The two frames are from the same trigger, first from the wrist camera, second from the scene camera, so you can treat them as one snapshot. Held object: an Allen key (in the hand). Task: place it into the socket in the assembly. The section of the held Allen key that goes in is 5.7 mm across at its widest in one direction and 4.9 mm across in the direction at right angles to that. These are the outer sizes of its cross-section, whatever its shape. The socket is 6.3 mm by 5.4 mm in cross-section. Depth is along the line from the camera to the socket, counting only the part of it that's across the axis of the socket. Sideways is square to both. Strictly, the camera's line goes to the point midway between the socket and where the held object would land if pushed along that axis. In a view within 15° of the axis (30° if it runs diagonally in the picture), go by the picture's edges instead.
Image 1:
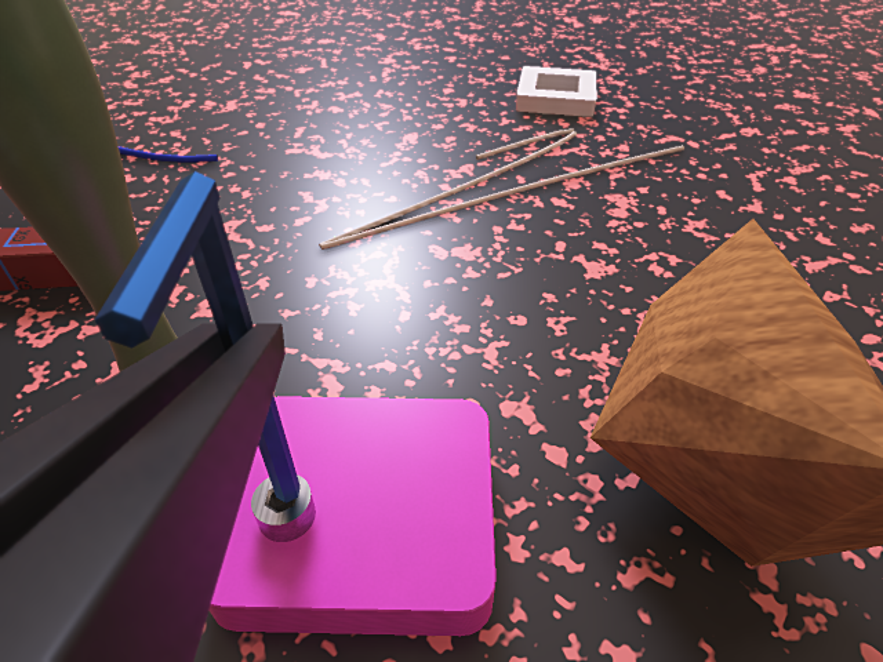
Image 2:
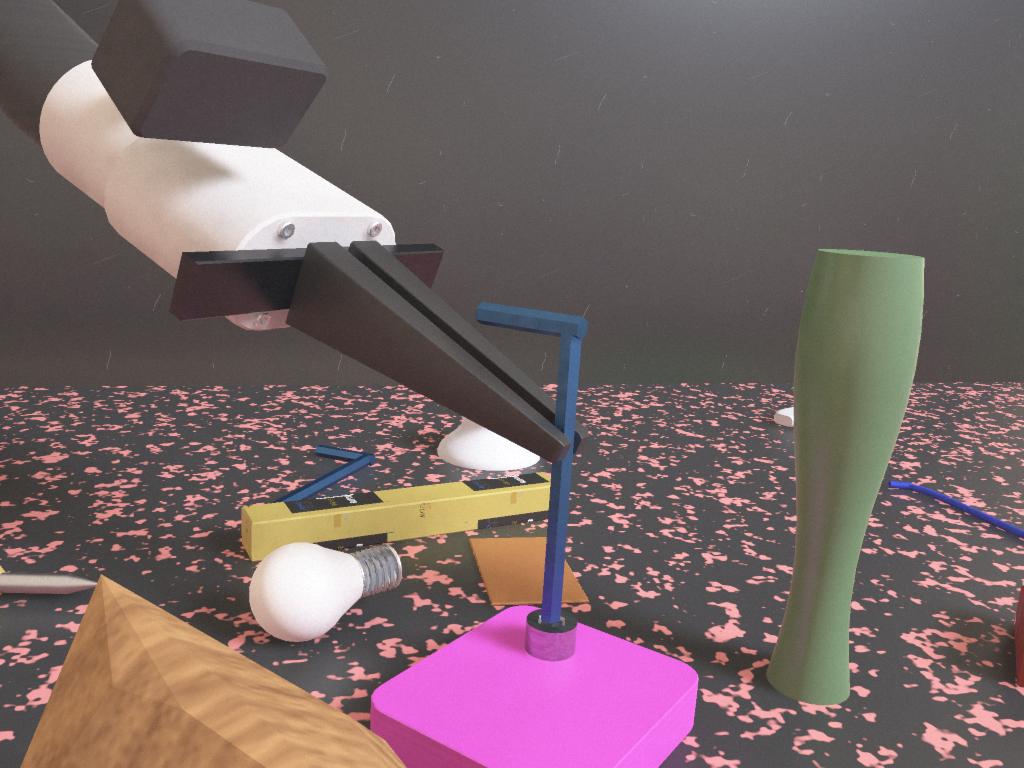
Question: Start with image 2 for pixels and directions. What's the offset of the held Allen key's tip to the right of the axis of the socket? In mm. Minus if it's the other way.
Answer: -0.3

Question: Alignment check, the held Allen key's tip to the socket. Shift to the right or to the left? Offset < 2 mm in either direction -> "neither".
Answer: neither

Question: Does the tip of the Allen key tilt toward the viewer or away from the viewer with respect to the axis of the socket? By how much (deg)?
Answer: 0°

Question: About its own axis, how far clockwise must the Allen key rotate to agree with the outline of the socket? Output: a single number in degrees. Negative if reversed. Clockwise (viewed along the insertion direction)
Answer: 1

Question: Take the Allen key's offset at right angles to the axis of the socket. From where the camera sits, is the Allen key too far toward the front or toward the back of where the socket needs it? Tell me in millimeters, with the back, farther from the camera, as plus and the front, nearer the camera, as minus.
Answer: -1.9 mm

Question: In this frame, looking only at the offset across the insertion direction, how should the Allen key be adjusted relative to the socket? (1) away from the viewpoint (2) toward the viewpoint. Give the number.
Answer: 1

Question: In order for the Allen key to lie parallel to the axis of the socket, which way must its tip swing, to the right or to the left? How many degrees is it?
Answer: 0°
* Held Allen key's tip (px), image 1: [288, 492]
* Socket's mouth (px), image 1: [281, 497]
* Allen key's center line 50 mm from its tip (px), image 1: [237, 331]
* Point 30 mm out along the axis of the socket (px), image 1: [252, 414]
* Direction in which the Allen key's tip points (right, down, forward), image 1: [0.00, 0.73, 0.69]
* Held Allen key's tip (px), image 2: [550, 619]
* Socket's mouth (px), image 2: [551, 620]
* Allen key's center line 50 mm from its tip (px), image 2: [564, 430]
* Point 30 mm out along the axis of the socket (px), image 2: [559, 510]
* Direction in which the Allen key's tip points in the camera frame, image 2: [-0.06, 0.97, 0.22]
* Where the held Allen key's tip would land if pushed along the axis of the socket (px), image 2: [550, 623]
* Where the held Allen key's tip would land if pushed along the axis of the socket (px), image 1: [289, 495]
